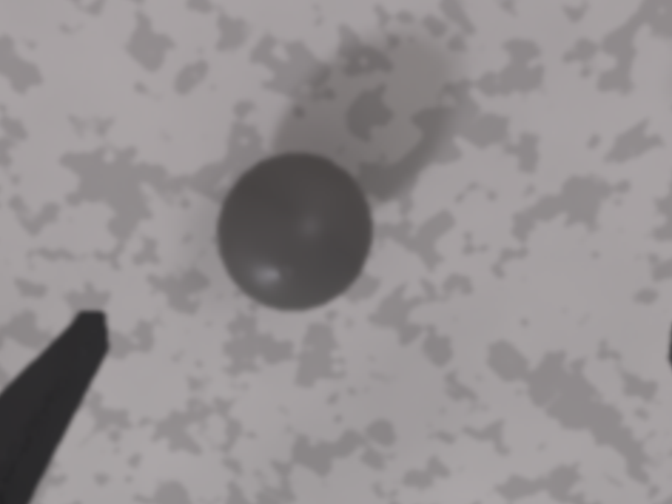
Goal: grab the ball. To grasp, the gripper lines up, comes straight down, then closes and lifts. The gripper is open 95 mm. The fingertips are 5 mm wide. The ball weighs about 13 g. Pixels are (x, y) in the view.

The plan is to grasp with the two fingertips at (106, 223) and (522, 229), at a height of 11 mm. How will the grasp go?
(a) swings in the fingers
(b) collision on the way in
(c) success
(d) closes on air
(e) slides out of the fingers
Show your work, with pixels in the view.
Way in: clear.
The fingers overlap it by 23 mm from their tips.
Width at the pads: 33 mm
Once gripped, the pads press on it head-on.
Weight: about 13 g
Center of mass: (295, 230), 2 mm horizontally from the middle of where it's gripped
The pads can hold that.
Answer: c
